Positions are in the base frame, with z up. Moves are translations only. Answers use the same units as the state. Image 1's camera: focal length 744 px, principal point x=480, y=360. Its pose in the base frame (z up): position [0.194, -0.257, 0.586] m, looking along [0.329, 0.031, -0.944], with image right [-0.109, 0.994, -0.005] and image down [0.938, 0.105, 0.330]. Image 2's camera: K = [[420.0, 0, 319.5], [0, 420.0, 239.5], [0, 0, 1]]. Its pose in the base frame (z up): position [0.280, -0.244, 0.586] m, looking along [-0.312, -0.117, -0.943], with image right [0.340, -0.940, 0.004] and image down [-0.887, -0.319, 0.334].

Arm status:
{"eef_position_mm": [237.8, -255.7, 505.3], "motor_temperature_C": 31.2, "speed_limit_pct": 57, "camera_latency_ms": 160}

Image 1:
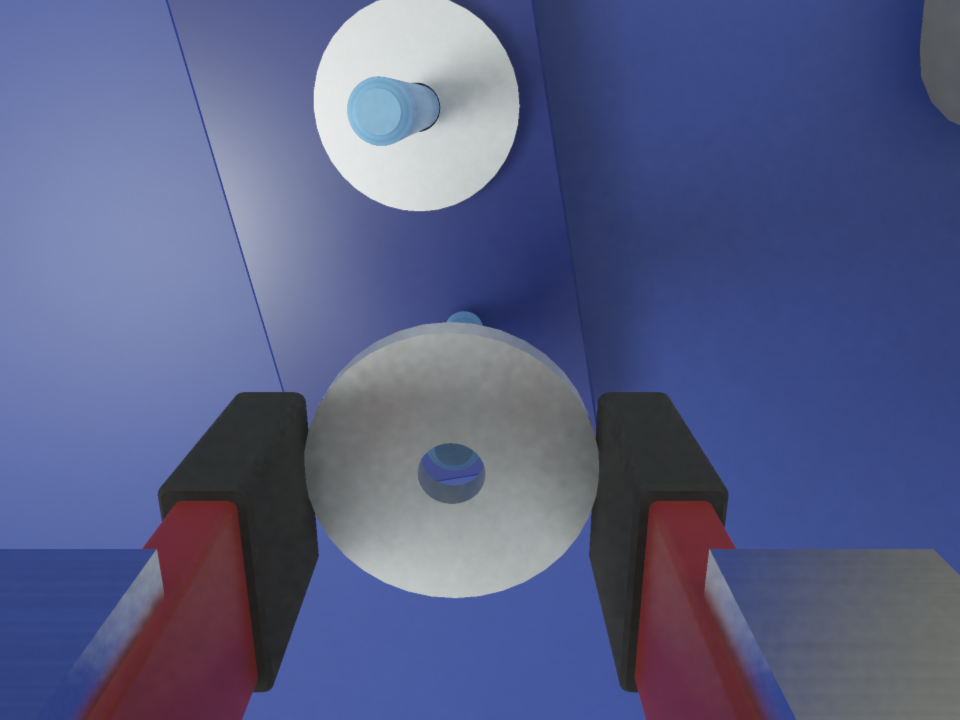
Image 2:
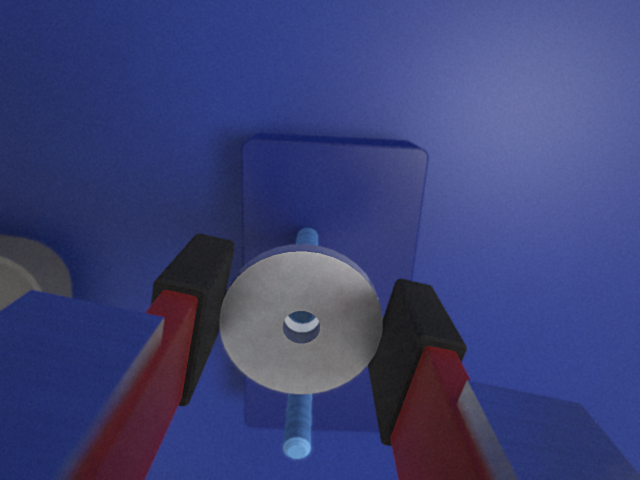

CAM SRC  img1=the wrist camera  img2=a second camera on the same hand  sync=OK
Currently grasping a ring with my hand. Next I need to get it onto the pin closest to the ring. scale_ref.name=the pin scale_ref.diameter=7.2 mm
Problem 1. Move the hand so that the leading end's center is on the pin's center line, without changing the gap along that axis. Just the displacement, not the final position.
[-0.1, 0.0, 0.0]
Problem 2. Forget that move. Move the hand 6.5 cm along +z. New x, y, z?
[237.8, -255.7, 570.3]
